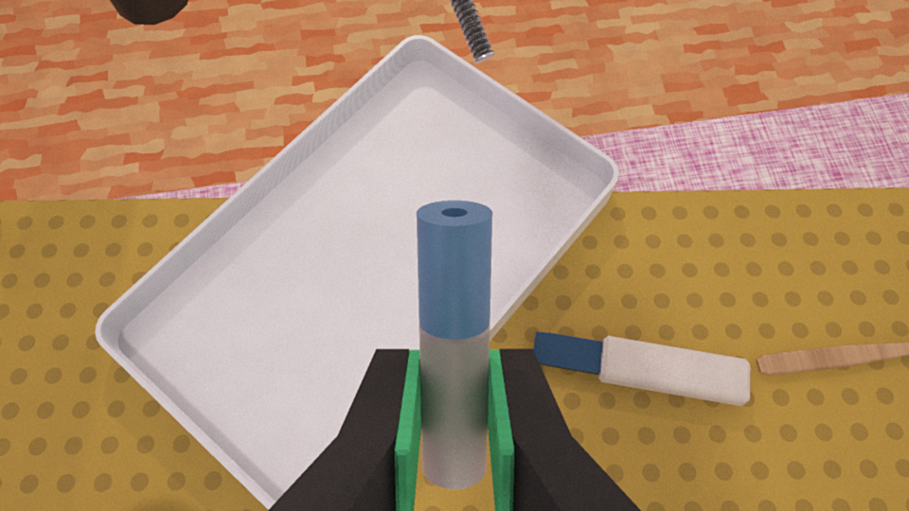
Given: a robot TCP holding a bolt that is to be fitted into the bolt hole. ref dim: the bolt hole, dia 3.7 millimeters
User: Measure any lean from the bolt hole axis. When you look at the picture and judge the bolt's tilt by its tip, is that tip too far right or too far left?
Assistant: The tip is too far right.
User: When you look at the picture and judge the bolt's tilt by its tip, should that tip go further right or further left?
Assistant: The tip should go further left.
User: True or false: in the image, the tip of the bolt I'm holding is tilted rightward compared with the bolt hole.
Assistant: True
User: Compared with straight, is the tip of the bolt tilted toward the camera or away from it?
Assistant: The tip is tilted 17° toward the camera.
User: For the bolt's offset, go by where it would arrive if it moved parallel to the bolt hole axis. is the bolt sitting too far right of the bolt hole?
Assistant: yes
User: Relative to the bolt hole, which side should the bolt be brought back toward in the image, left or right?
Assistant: Left
